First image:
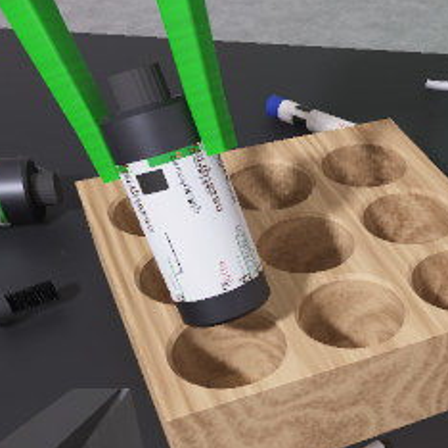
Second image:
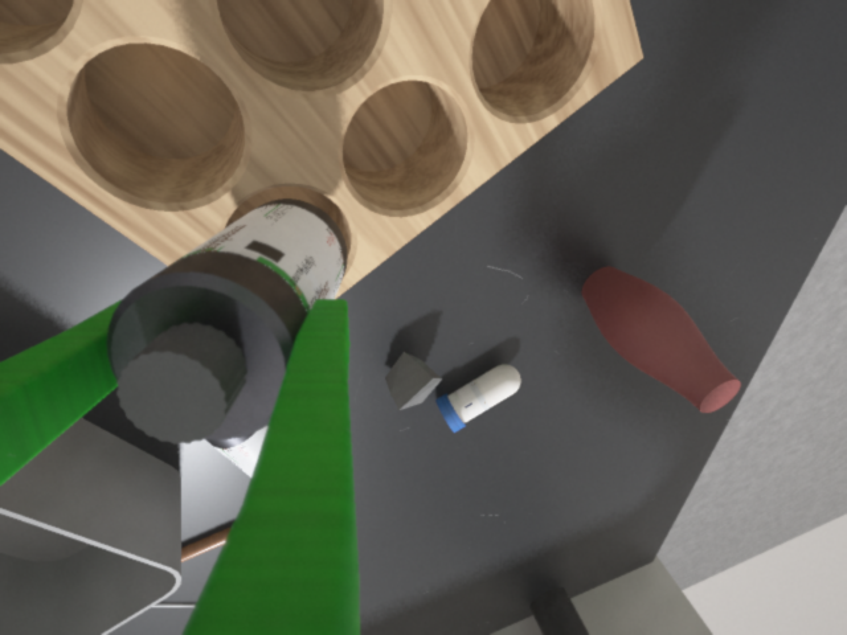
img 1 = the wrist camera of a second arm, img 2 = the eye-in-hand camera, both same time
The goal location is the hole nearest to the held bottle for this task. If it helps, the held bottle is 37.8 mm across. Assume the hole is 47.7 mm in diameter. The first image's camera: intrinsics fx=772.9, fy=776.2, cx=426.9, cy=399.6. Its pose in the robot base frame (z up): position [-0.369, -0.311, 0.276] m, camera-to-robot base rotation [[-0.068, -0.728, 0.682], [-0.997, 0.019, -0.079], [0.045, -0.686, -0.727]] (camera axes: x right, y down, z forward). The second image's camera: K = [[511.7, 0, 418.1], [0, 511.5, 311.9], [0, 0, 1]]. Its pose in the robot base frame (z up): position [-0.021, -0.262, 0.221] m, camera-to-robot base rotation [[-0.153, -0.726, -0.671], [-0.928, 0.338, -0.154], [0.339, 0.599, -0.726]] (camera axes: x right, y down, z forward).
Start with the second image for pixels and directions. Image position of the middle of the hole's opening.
[290, 248]
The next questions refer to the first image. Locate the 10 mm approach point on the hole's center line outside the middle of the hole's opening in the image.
[225, 326]
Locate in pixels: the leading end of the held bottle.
[228, 310]
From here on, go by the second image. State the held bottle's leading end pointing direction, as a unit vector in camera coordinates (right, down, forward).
[0.00, -0.38, 0.92]
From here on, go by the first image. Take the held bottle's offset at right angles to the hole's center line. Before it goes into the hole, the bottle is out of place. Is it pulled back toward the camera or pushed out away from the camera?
Pushed out
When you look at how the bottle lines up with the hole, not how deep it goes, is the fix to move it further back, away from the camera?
No
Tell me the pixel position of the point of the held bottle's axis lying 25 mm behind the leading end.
[206, 252]
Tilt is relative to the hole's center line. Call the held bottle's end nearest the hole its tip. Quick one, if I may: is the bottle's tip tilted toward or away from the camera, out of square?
Toward
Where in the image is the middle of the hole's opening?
[229, 344]
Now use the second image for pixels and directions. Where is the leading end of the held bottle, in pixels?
[293, 252]
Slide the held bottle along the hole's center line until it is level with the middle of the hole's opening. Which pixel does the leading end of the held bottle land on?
[287, 233]
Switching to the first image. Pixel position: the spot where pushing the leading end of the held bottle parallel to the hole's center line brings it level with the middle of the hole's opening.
[233, 334]
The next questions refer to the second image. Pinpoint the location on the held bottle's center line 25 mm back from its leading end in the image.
[274, 275]
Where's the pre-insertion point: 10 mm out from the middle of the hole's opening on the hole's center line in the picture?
[294, 262]
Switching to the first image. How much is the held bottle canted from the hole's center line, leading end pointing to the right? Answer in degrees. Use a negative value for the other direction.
11
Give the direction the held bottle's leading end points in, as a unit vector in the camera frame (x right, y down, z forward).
[0.25, 0.86, 0.44]
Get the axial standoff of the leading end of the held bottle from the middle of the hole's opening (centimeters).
1.35
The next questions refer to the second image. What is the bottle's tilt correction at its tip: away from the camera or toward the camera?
The tip needs 20° toward the camera.
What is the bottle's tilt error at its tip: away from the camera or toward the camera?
The tip is off by 20° away from the camera.
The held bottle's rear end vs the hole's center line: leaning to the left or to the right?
left
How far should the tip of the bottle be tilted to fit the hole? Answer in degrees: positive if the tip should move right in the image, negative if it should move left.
-17°
